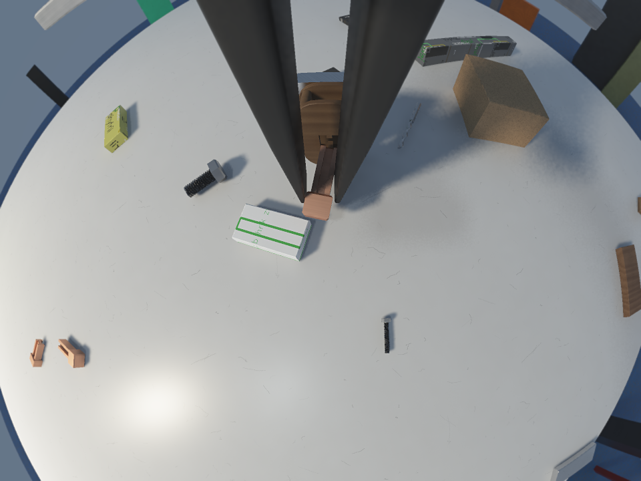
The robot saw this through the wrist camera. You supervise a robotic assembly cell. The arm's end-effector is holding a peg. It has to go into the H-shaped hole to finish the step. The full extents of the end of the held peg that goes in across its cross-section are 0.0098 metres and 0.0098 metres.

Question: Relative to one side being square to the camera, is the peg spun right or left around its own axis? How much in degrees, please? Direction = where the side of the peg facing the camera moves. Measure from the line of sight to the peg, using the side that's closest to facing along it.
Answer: 3.2° left
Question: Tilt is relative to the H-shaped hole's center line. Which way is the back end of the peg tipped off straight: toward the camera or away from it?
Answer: The back end is tipped away from the camera.
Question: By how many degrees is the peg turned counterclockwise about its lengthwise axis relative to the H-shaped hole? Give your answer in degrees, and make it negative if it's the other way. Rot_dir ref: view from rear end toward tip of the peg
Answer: -6.4
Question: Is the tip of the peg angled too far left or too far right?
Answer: Too far right
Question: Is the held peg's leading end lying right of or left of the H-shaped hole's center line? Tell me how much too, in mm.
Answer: 0.5 mm right
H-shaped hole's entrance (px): (329, 141)
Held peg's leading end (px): (330, 148)
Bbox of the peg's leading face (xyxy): [322, 145, 338, 152]
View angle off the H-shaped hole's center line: 52.6°
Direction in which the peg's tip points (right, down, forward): [0.20, -0.98, -0.02]
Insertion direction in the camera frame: [0.08, -0.96, 0.26]
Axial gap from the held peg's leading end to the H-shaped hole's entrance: 3.0 mm
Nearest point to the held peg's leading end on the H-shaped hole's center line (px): (329, 145)
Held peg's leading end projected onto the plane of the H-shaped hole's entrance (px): (330, 144)
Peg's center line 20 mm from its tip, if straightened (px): (327, 180)
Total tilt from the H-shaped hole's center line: 17.7°
